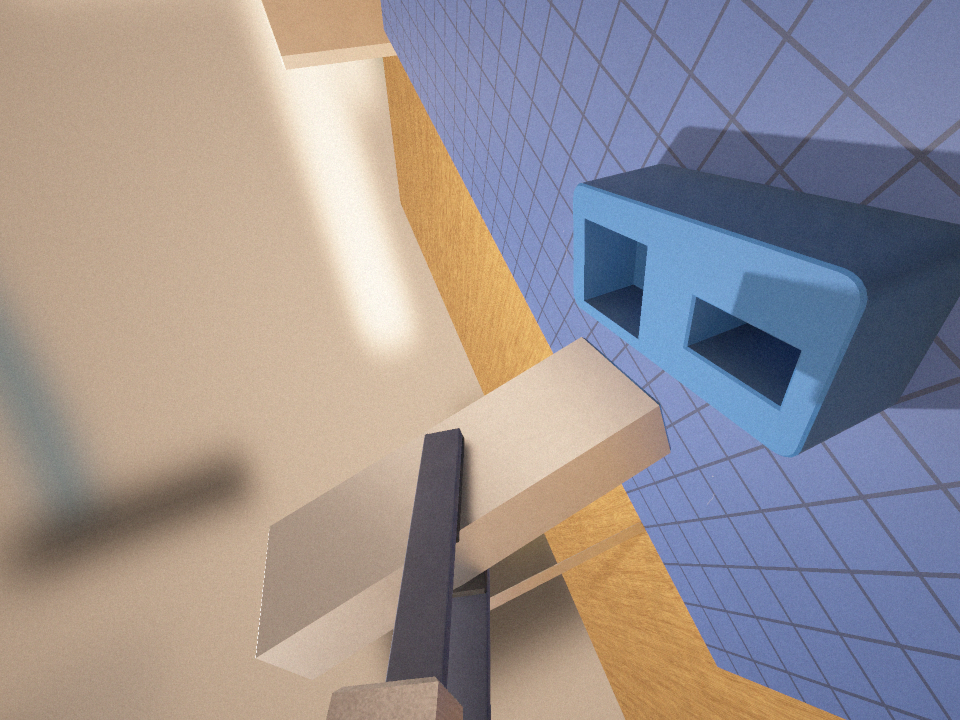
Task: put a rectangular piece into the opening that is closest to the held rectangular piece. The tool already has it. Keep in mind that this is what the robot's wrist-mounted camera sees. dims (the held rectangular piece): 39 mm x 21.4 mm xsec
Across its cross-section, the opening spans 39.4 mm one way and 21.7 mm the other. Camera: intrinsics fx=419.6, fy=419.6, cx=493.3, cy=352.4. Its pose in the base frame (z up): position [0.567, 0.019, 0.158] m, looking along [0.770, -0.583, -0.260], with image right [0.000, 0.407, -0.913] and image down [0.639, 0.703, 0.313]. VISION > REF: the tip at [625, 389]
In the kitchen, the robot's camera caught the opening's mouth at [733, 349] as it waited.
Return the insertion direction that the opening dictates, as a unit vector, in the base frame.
[0.00, 0.00, -1.00]
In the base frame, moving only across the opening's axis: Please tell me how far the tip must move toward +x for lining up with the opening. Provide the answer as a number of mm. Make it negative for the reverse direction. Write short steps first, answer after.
Move toward the bottom of the picture ≈ 1.1 mm, along [0.43, 0.90, 0.00]
Move further from the camera ≈ 0.2 mm, along [0.90, -0.43, 0.00]
x: 1.1 × 0.43 + 0.2 × 0.9 = 0.7 mm
Answer: 0.7
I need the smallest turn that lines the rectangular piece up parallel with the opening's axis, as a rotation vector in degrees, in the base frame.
[3, -17, 0]
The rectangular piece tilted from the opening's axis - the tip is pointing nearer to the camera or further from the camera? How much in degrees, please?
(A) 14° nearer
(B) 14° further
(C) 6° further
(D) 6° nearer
A
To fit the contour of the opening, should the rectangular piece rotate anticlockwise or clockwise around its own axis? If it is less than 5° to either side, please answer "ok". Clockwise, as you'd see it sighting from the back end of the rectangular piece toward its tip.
ok
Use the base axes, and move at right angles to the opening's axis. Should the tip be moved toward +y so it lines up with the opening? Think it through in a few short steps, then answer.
Move toward the bottom of the picture ≈ 1.1 mm, along [0.43, 0.90, 0.00]
Move further from the camera ≈ 0.2 mm, along [0.90, -0.43, 0.00]
y: 1.1 × 0.9 + 0.2 × -0.43 = 0.9 mm
Answer: yes
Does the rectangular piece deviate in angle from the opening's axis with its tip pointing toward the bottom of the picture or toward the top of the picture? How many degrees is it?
9° up
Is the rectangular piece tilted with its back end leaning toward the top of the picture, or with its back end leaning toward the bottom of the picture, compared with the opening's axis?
down
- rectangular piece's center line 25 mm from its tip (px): [557, 431]
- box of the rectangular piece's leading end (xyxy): [586, 338, 670, 446]
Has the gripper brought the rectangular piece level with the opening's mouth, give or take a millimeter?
no
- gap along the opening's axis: 43.3 mm
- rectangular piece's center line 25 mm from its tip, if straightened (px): [554, 417]
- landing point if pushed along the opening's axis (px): [732, 345]
